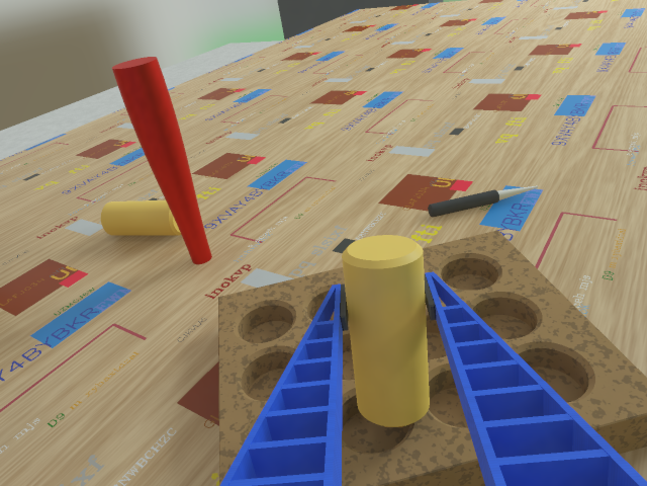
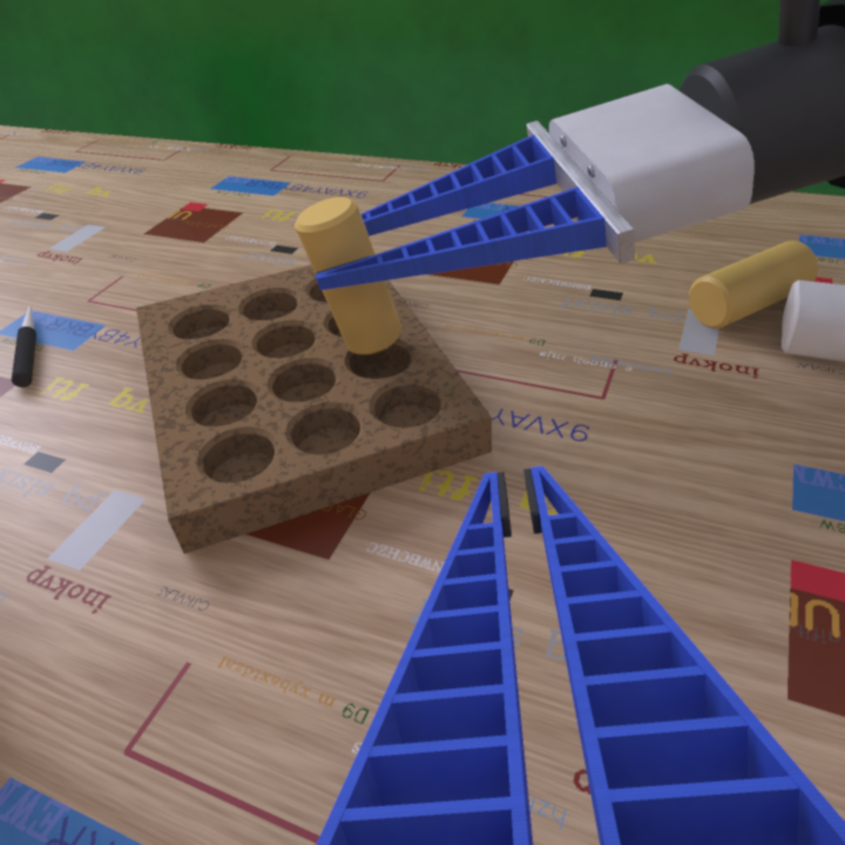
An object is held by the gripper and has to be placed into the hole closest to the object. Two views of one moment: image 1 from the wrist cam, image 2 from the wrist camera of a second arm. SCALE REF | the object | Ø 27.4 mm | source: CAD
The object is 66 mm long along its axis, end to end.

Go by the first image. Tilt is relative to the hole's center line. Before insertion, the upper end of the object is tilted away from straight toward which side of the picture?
Right
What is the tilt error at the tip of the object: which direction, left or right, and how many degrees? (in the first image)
Left, 3°
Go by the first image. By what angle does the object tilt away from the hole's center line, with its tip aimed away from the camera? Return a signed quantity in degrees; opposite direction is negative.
-12
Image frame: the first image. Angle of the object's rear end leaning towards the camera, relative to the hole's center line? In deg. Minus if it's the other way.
-12
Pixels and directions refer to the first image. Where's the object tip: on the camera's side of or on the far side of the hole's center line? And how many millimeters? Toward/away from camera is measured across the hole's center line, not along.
Far side, 0.2 mm
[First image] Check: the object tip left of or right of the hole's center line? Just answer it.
Right
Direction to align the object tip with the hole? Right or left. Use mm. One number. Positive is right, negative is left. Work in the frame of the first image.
-8.6
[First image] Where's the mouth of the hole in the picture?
[372, 416]
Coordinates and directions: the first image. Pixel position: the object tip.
[393, 406]
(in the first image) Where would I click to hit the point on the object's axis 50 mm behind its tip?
[384, 288]
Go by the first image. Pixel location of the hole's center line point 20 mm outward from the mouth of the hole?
[366, 381]
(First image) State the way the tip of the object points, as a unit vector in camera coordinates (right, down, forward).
[0.11, 0.93, 0.35]
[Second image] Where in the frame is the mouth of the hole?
[379, 357]
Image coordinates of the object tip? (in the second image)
[375, 339]
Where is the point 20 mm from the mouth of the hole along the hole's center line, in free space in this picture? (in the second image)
[374, 320]
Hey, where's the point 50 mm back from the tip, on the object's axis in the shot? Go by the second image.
[337, 245]
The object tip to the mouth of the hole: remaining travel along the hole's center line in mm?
4.5 mm
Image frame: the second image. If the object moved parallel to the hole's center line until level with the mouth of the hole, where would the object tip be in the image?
[376, 347]
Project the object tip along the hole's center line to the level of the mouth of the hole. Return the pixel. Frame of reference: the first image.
[394, 413]
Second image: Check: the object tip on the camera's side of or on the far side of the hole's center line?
Far side
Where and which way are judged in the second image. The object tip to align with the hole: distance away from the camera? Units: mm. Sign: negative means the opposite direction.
-8.6
